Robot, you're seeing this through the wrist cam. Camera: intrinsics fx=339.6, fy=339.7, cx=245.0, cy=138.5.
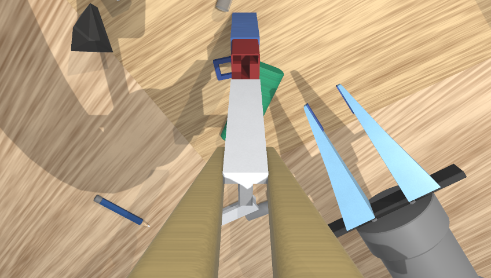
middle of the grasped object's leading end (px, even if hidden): [245, 92]
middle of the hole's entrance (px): [245, 67]
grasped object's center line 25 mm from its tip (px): [245, 110]
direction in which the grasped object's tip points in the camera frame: [0.00, -0.56, 0.83]
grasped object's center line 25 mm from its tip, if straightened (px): [245, 110]
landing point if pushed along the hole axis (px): [244, 66]
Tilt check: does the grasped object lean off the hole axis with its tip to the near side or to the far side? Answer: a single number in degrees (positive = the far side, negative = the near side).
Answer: 1
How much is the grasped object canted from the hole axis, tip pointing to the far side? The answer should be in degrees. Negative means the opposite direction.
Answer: 1
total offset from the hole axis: 1 mm
